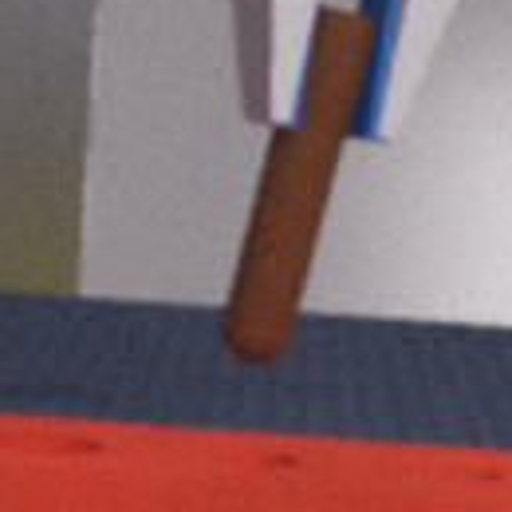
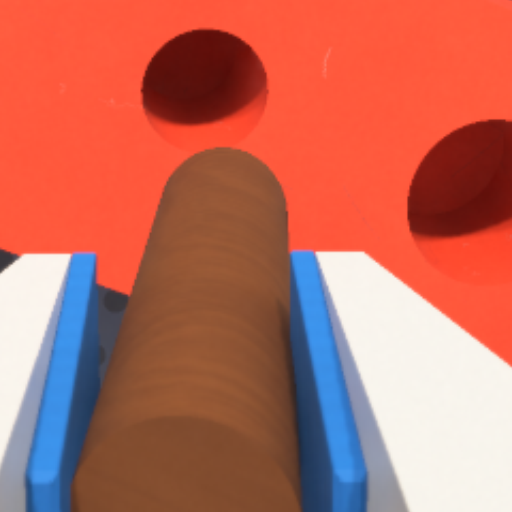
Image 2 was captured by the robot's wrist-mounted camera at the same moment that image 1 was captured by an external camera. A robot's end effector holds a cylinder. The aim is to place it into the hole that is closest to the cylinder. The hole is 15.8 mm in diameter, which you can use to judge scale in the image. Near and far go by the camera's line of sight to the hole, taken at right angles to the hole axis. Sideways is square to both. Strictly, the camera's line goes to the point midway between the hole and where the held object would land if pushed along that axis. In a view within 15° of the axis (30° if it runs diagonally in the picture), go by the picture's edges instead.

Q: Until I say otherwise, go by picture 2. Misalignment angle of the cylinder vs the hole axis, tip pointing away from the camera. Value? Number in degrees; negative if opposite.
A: 7.5
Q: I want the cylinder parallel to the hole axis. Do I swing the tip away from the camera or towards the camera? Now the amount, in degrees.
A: Towards, 7.5°
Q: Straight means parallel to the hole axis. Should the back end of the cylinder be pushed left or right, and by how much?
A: Right, 7.7°
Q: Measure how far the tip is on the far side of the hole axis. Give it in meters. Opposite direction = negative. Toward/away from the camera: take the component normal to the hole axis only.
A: 0.007
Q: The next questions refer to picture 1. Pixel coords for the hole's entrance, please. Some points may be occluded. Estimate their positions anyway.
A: (255, 459)
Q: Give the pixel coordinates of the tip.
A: (247, 362)
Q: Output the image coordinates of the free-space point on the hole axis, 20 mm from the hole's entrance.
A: (263, 352)
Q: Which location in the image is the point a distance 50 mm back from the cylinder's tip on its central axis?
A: (317, 98)
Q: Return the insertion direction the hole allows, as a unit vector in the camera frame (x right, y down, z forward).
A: [-0.05, 0.98, 0.21]
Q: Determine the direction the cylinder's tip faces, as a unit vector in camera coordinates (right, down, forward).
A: [-0.24, 0.95, 0.22]
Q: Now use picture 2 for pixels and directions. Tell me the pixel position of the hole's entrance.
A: (205, 91)
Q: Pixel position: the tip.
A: (225, 194)
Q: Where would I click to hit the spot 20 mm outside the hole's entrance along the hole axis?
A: (227, 141)
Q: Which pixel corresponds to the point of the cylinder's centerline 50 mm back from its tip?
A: (199, 400)
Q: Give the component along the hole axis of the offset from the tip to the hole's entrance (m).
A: 0.017 m
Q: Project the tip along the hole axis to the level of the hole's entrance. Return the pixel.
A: (206, 146)
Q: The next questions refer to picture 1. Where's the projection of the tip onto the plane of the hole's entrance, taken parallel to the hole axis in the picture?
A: (241, 452)
